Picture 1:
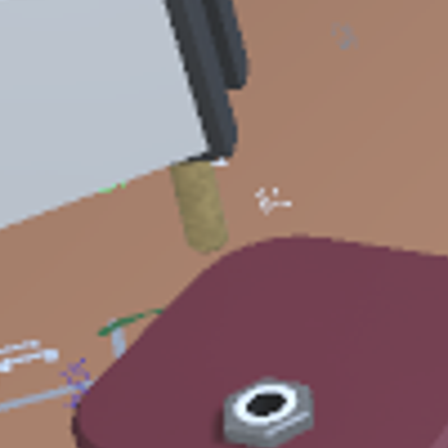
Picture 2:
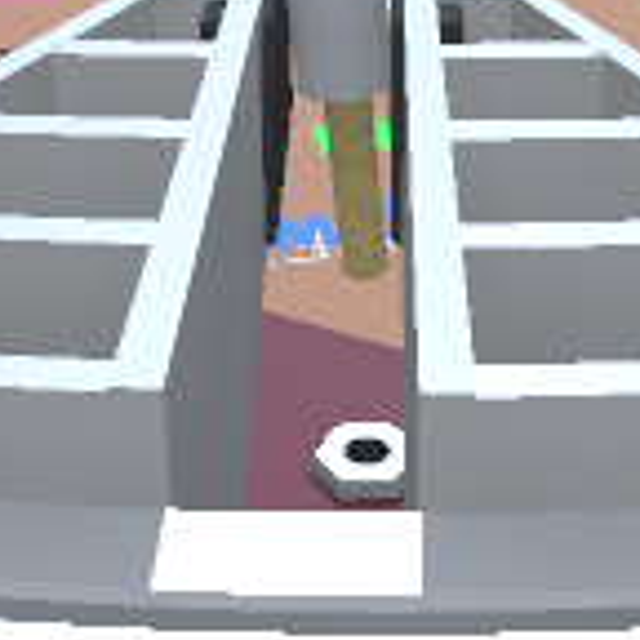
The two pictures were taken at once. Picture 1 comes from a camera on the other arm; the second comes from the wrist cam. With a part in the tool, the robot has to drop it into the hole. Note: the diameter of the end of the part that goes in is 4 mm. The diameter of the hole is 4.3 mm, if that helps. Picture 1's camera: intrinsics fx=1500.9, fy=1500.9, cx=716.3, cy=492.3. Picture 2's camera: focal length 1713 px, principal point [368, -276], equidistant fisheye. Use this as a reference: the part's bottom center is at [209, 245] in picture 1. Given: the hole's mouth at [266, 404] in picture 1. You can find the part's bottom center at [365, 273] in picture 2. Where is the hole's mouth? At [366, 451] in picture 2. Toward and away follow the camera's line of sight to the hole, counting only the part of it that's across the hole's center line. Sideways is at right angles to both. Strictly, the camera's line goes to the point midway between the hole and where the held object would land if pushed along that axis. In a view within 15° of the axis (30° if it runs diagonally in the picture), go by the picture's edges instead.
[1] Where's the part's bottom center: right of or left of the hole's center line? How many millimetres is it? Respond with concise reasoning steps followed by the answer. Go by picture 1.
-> Bottom at [209, 245], hole at [266, 404]
Gap along the axis ≈ 20.3 mm
Pushed straight in, it lands at [258, 405]
Its miss has a component of 6.9 px left
Scale that way ≈ 9.59 px/mm
Offset = 6.9 / 9.59 = 0.7 mm
Answer: 0.7 mm left
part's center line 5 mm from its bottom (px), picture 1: [198, 199]
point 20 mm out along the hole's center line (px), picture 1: [217, 247]
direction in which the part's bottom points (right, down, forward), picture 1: [0.00, 0.80, 0.60]
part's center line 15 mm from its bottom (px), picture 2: [349, 116]
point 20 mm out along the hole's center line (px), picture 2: [366, 271]
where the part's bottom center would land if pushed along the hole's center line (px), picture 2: [366, 456]
